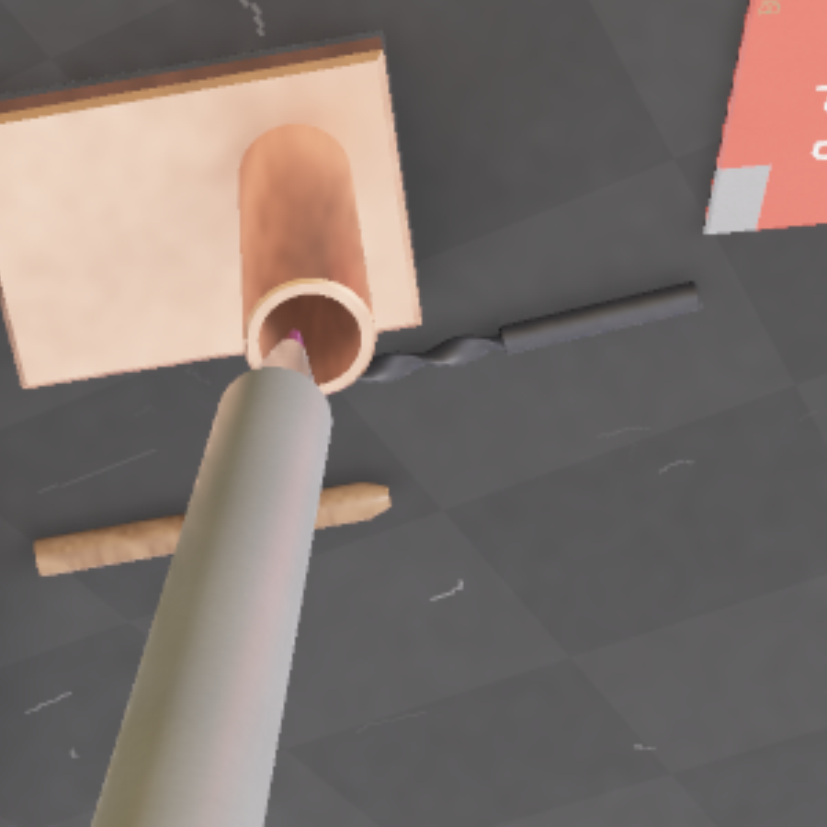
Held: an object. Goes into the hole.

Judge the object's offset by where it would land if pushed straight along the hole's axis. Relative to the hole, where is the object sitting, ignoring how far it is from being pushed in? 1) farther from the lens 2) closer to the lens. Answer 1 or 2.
2

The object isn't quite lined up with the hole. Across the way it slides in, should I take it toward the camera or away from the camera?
away

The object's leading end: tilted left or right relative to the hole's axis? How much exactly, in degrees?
right, 6°

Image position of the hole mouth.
[309, 340]

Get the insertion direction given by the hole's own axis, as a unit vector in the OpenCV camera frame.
[-0.02, -0.52, 0.85]

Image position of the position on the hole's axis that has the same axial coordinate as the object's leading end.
[314, 389]

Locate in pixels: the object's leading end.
[294, 334]

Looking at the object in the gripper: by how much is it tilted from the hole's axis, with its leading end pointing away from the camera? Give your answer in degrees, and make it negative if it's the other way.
7

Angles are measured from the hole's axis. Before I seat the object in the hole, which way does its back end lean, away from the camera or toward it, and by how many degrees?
Toward the camera, by 7 degrees.

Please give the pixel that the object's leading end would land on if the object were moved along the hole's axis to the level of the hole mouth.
[291, 287]
